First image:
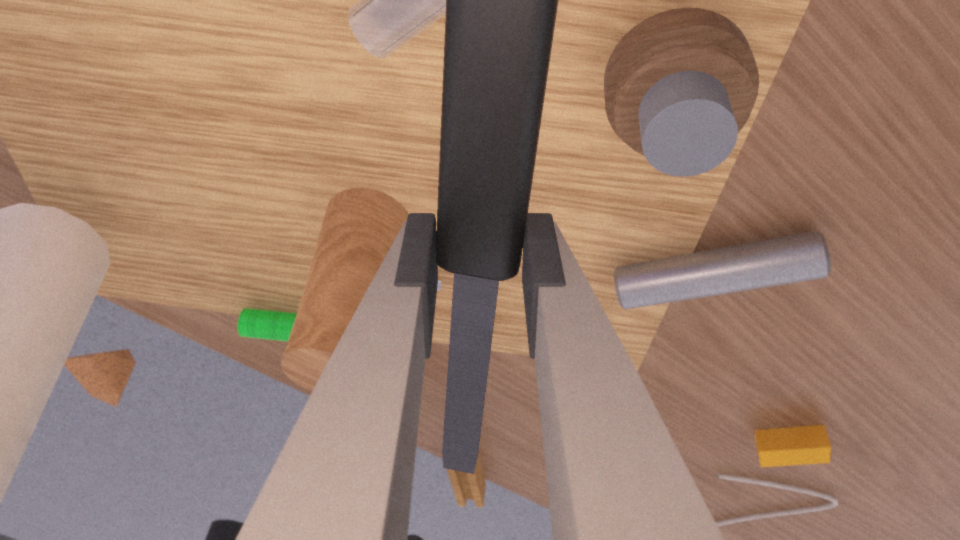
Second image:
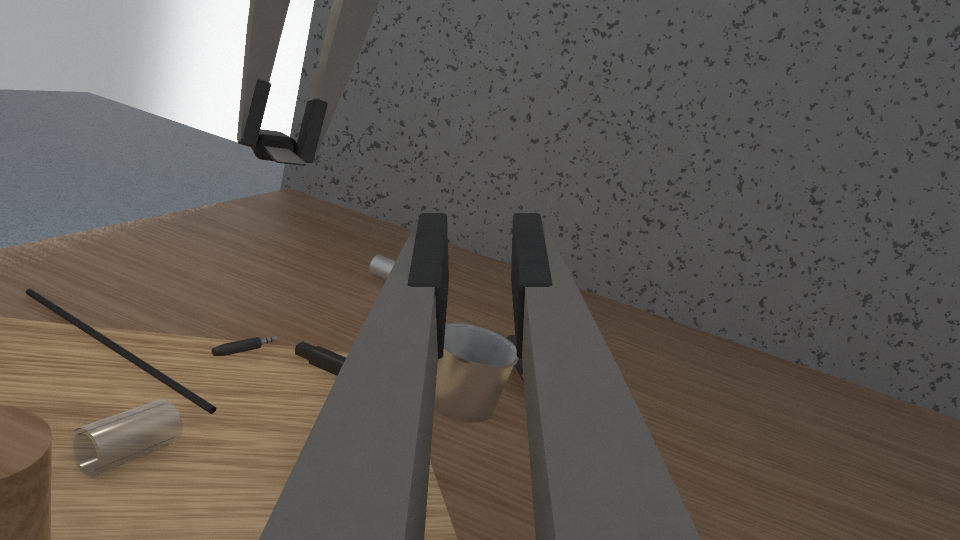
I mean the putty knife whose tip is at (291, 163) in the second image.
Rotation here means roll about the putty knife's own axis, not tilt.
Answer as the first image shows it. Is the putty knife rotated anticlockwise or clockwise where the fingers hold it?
Clockwise
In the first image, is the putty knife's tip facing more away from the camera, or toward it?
Away
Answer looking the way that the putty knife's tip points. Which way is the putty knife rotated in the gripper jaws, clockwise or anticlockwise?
Clockwise
